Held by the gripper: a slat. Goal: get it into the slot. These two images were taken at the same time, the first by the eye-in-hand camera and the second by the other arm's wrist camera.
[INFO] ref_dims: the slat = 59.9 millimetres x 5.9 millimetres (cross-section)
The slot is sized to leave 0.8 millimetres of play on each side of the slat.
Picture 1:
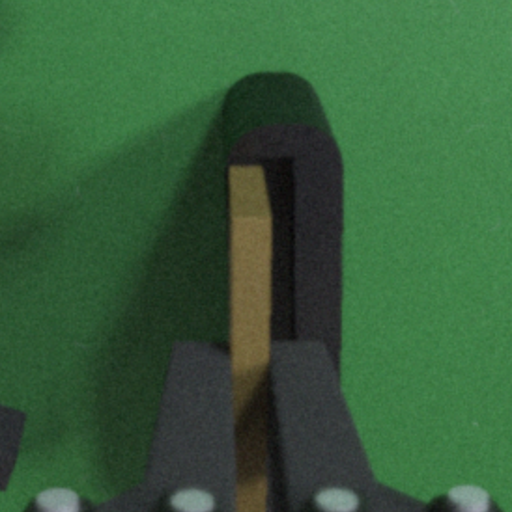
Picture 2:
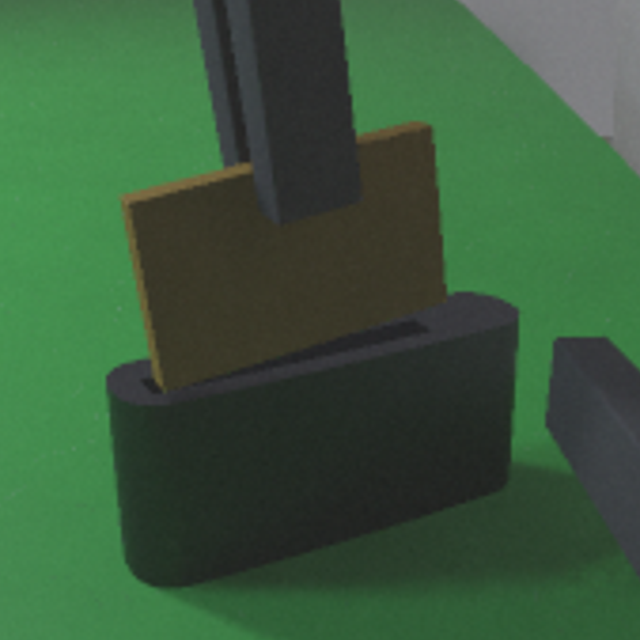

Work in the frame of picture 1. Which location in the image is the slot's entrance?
[276, 306]

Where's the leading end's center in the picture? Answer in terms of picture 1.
[244, 319]

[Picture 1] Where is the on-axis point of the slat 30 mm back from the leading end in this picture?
[248, 383]

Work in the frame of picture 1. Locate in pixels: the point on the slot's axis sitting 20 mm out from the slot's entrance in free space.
[283, 355]

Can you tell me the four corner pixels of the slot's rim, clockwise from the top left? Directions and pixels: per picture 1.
[253, 157], [294, 156], [295, 436], [259, 437]

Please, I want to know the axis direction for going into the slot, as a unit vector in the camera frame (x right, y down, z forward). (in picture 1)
[-0.01, -0.37, 0.93]

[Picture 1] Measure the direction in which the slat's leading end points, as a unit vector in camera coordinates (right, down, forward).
[0.00, -0.27, 0.96]

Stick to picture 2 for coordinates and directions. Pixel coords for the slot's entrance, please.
[292, 355]

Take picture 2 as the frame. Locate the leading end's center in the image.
[306, 340]

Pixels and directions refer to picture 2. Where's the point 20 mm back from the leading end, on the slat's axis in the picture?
[293, 244]

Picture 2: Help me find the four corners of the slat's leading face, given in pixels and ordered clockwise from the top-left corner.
[154, 380], [431, 292], [447, 302], [164, 393]

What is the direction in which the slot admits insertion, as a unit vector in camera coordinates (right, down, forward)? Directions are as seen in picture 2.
[0.04, 0.96, 0.28]

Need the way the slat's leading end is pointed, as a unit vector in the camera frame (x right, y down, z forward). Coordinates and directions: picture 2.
[0.14, 0.93, 0.33]

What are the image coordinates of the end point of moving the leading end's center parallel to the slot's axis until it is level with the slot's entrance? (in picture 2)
[307, 367]

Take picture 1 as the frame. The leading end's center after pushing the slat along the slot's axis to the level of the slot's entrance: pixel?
[243, 306]

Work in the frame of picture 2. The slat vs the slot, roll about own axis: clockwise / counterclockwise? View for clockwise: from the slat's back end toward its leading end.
Clockwise

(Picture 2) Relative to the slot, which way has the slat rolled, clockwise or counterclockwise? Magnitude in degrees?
Clockwise, 2°

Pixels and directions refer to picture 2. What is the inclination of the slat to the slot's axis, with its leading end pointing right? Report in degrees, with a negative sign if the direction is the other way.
6

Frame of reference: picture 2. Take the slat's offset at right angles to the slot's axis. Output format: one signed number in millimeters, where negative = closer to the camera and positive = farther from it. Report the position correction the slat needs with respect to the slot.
5.9

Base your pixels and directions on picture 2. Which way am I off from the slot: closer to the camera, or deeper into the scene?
Closer to the camera.

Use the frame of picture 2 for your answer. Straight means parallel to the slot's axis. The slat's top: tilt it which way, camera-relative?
Away from the camera.

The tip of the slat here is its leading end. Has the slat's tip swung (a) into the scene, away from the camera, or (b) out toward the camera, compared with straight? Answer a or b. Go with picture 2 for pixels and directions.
a

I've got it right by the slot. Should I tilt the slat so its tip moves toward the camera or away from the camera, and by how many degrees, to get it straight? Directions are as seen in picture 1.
Tip toward the camera, 6°

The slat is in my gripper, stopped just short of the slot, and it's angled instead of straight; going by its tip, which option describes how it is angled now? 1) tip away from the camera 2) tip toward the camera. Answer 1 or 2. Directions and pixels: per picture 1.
1
